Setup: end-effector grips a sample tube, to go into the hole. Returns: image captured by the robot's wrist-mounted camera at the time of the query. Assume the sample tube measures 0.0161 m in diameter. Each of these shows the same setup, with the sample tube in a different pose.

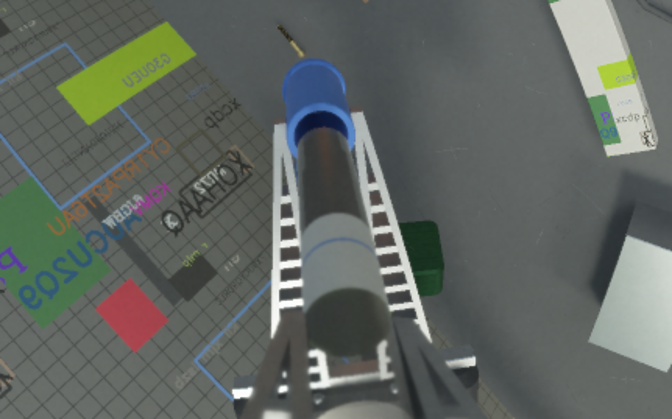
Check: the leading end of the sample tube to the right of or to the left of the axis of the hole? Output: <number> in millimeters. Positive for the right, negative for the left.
0

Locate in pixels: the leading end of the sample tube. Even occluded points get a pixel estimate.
[323, 151]

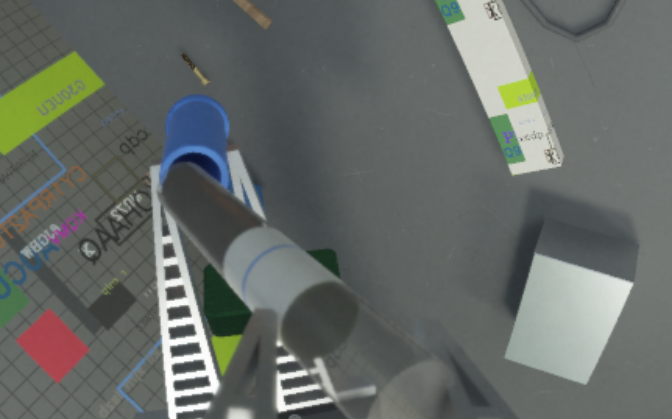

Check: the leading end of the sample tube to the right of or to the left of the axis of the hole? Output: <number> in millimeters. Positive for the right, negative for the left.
-4

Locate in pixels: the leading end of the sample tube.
[182, 187]

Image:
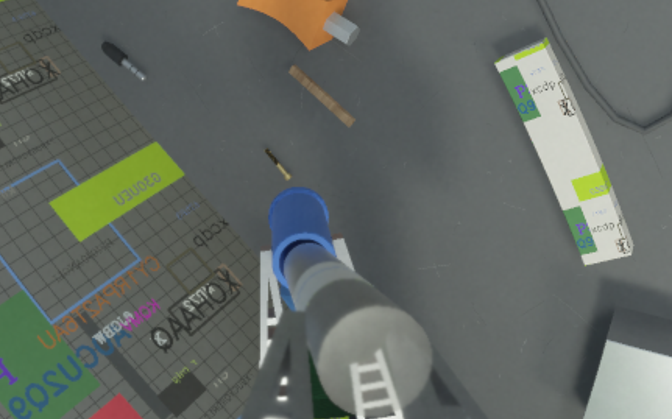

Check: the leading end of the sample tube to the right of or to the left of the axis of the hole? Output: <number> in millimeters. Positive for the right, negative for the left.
1

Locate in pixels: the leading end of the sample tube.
[308, 268]

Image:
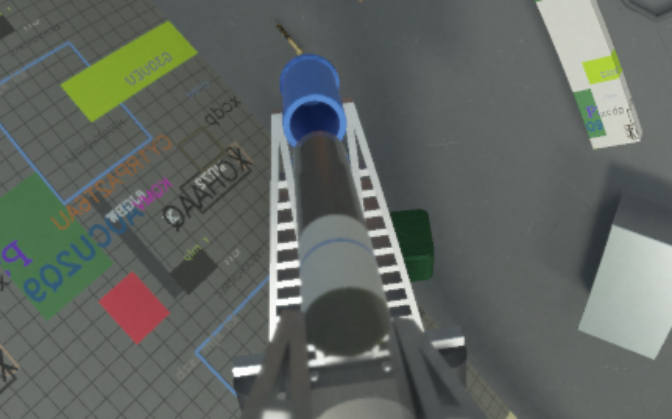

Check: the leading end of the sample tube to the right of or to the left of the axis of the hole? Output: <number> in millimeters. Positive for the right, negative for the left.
0

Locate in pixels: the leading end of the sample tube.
[319, 155]

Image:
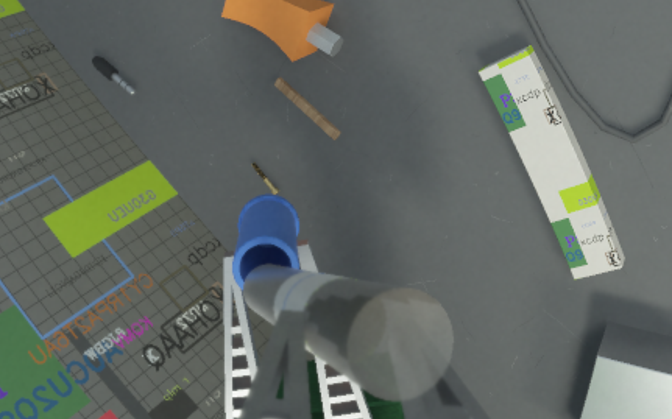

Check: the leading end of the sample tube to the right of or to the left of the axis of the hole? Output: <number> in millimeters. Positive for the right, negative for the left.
1

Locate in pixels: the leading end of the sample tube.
[267, 289]

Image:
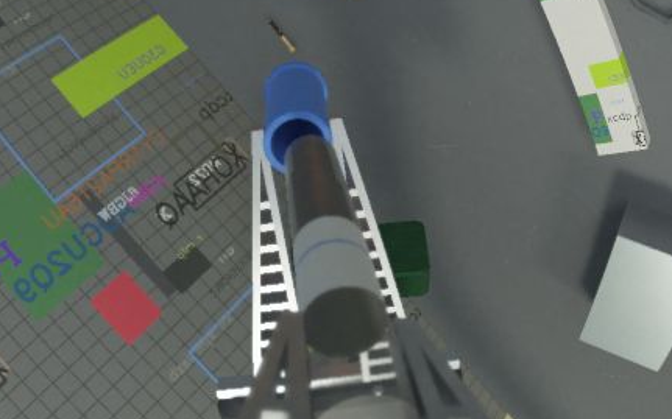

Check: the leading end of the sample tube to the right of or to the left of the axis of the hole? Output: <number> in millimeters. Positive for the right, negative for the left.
4

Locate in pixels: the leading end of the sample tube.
[310, 159]

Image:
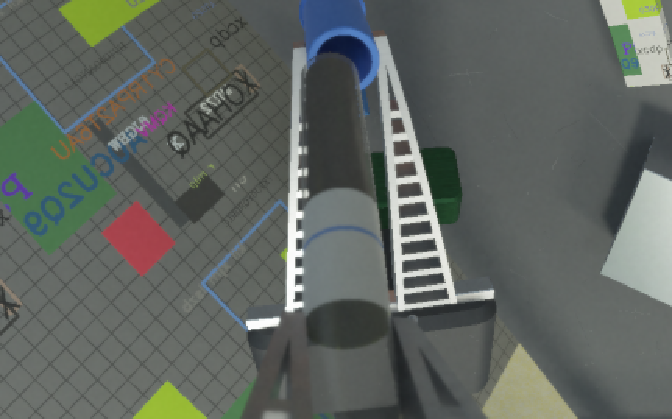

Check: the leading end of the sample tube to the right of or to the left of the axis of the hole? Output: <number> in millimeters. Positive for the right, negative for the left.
-5

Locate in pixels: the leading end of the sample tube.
[329, 75]

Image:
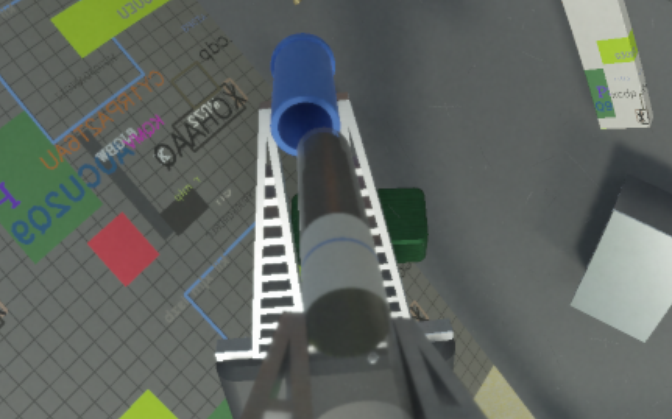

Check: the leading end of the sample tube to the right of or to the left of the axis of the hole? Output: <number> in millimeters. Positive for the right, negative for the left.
5

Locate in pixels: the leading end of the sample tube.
[323, 151]
